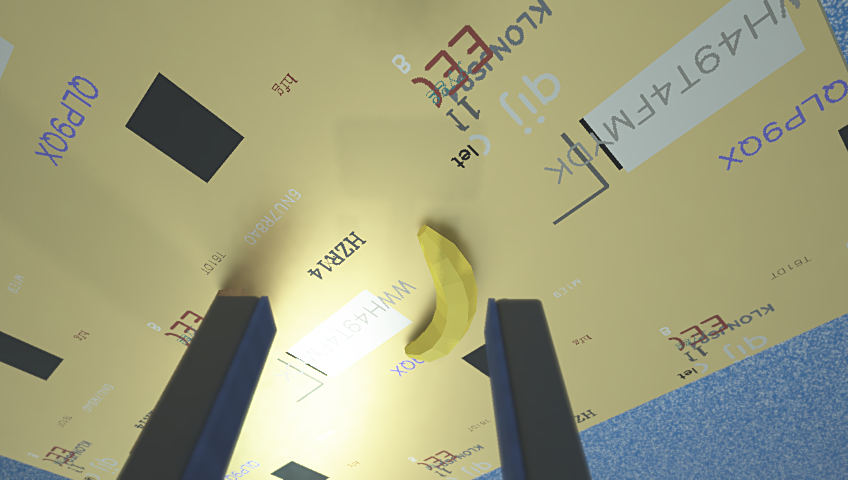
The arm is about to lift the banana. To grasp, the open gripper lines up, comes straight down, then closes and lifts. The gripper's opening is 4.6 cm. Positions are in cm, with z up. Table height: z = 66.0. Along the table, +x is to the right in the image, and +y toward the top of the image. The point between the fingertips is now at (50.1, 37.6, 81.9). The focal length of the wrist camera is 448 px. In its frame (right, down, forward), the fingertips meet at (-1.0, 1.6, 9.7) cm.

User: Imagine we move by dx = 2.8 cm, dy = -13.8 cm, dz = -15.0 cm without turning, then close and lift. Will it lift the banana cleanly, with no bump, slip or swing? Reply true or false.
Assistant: true
